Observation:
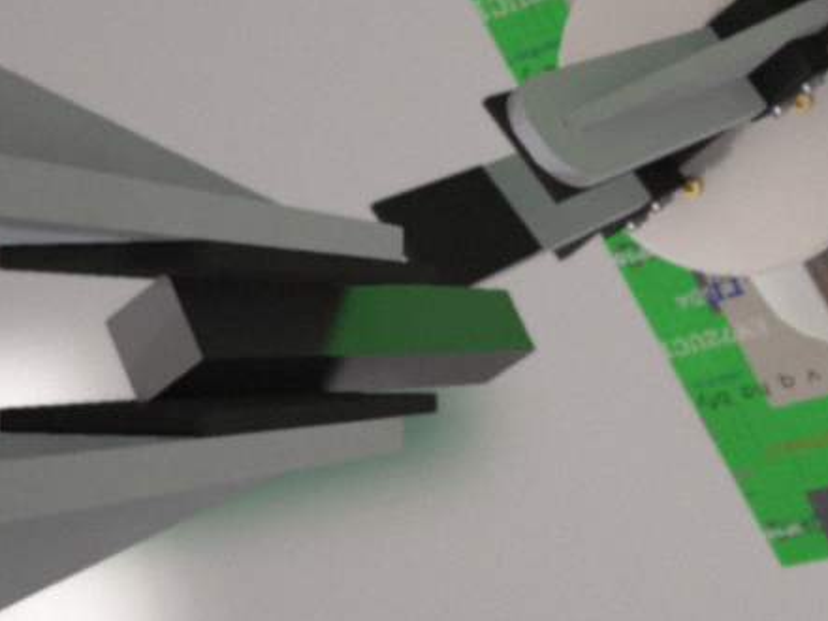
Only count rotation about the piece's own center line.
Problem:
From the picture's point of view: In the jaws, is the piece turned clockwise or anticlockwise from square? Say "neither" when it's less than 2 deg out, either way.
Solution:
anticlockwise
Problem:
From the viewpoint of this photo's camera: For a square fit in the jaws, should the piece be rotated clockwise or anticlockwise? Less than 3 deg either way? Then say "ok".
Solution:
clockwise
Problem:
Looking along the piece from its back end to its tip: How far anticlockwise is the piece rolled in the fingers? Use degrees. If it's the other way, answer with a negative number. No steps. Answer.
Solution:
29
